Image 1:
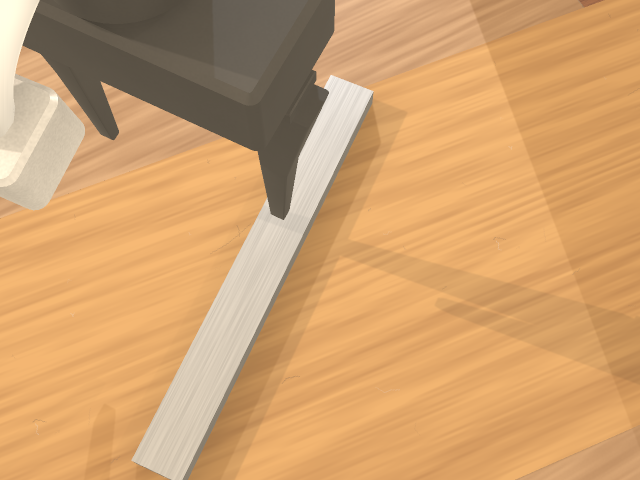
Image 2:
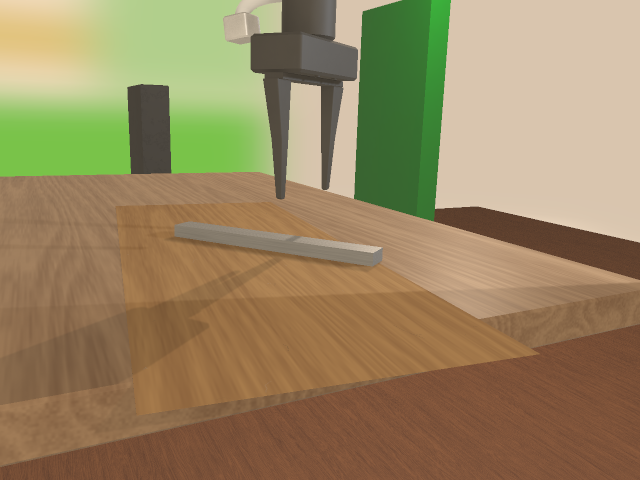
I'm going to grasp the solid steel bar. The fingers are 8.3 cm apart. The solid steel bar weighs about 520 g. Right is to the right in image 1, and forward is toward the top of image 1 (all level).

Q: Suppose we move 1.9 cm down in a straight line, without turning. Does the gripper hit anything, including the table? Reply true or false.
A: false
